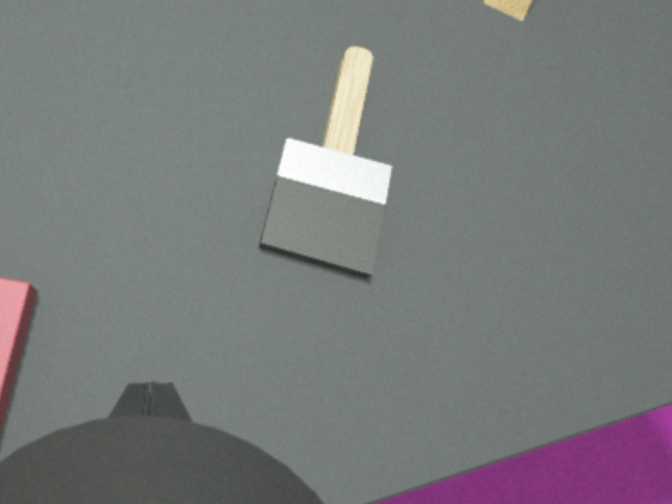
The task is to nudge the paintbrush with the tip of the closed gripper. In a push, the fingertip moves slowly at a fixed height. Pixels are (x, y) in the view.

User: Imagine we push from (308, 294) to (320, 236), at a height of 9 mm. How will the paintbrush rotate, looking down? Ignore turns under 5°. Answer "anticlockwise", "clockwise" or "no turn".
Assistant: no turn

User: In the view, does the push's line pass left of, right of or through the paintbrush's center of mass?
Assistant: Through it

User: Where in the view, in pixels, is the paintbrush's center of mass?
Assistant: (332, 172)

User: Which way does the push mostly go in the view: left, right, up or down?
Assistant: up
